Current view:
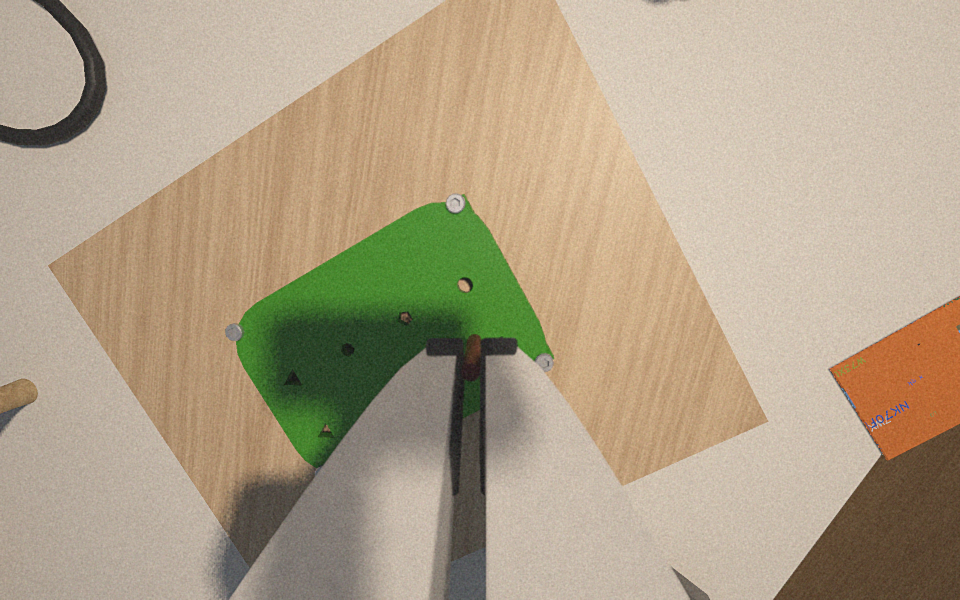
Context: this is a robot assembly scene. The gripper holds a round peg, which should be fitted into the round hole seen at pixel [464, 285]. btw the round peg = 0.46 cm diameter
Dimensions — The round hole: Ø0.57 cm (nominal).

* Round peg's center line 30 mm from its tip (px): [471, 367]
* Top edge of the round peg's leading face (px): [474, 333]
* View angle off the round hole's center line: 11°
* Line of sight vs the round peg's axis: 13°
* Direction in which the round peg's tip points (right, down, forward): [0.01, -0.13, 0.99]

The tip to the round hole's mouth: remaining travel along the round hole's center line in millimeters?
Unclear when looking along the axis: roughly 21 to 39 mm. A look from the side would settle it.
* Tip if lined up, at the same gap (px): [455, 296]
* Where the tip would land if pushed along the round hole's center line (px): [481, 323]
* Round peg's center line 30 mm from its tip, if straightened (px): [462, 371]

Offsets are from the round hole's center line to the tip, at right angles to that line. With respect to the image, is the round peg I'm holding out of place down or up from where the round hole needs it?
down

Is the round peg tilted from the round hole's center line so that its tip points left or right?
Left

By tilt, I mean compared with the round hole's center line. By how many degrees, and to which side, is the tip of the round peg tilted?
4° to the left

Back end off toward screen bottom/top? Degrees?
Toward screen top, 2°

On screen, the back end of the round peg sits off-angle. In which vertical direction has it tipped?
Up
